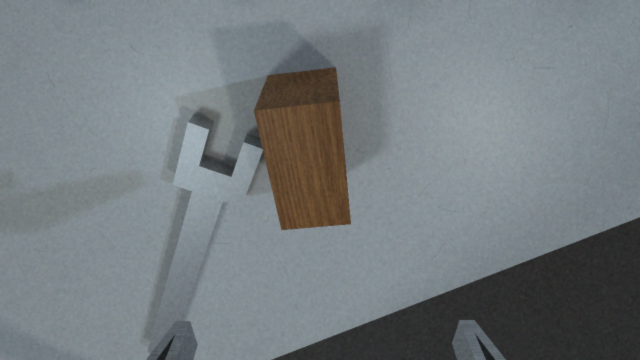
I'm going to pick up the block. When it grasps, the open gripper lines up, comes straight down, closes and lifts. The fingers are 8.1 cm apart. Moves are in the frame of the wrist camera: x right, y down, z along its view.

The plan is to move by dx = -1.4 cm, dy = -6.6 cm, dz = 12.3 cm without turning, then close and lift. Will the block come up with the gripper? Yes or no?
Yes
